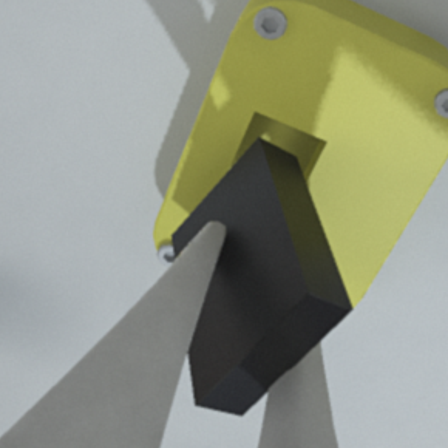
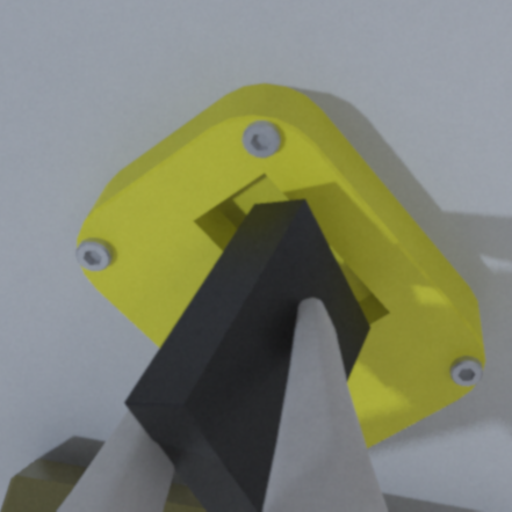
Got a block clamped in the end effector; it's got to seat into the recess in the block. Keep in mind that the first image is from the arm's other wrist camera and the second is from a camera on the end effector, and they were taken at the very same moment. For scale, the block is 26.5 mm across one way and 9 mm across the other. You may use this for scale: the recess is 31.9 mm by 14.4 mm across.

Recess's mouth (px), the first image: (259, 193)
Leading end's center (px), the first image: (233, 195)
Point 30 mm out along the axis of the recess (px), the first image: (231, 297)
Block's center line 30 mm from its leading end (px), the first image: (264, 320)
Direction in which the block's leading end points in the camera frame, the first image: [-0.30, -0.59, 0.75]
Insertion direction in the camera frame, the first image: [0.01, -0.47, 0.88]
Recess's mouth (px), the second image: (294, 268)
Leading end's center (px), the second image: (315, 266)
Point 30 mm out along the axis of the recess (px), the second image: (269, 399)
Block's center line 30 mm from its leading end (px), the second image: (230, 426)
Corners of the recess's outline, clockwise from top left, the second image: (192, 220), (264, 172), (390, 312), (321, 353)
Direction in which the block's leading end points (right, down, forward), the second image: [0.30, -0.61, 0.73]
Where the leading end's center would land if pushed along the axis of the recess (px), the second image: (317, 253)
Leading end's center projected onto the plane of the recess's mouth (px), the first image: (236, 184)

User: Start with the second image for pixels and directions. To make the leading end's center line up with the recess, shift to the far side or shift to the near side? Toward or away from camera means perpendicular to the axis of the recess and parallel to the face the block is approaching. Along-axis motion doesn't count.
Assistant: Far side

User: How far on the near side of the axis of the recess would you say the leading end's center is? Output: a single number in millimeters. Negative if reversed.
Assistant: 3

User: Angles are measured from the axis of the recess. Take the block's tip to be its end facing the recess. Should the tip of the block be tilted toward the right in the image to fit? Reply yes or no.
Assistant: no

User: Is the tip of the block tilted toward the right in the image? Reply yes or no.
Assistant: yes

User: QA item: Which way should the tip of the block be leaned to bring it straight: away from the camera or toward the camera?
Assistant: The tip should be leaned 15° away from the camera.

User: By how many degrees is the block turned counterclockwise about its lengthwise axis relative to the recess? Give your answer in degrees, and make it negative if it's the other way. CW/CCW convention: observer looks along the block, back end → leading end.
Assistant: -17

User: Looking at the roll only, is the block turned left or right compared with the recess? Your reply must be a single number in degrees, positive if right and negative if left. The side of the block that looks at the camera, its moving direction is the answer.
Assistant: 17
